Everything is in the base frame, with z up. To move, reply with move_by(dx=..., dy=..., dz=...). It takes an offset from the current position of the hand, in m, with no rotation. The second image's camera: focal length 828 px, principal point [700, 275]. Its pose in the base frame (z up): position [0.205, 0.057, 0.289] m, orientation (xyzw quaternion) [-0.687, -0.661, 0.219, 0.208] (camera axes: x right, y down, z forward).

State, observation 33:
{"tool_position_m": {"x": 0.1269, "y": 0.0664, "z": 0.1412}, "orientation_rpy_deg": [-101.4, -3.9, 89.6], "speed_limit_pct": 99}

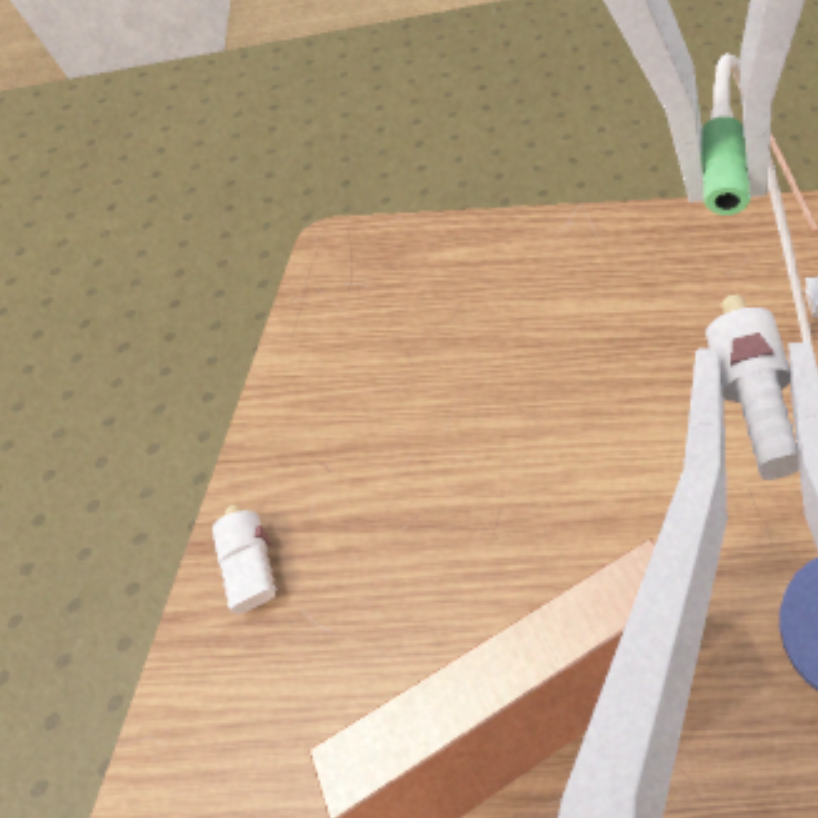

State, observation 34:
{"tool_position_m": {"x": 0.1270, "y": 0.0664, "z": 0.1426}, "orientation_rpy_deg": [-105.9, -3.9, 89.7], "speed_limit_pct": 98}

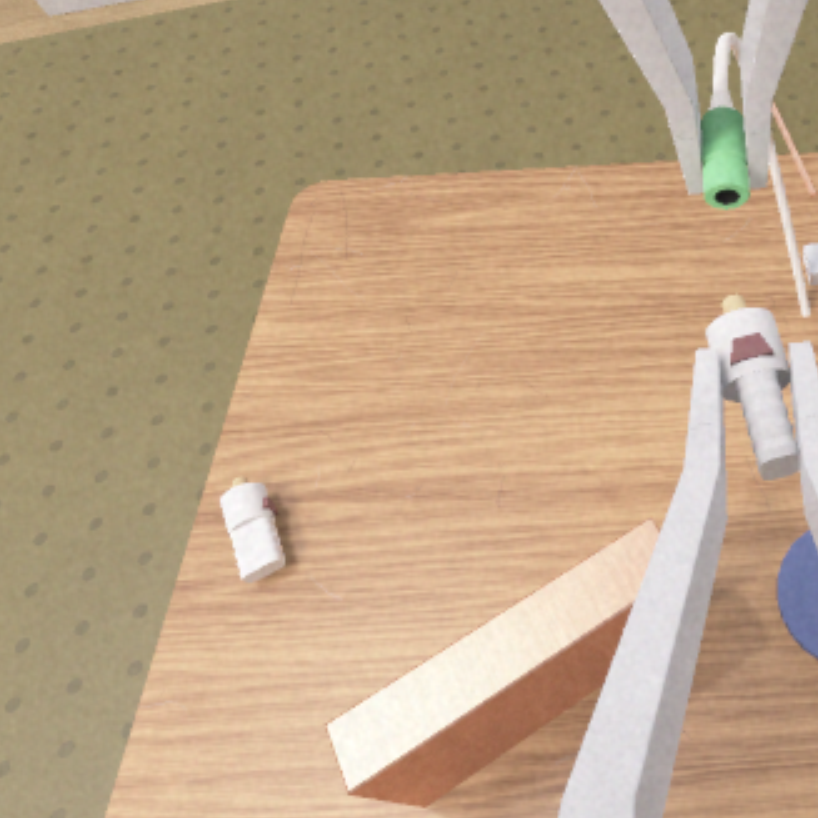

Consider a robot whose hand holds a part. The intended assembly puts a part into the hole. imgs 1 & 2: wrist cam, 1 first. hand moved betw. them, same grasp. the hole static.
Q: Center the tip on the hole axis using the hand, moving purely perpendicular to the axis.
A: move_by(dx=0.0002, dy=0.0001, dz=0.0032)

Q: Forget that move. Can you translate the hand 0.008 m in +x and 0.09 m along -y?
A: move_by(dx=0.0080, dy=-0.0900, dz=0.0000)

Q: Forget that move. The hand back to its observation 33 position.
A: move_by(dx=-0.0001, dy=0.0000, dz=-0.0014)
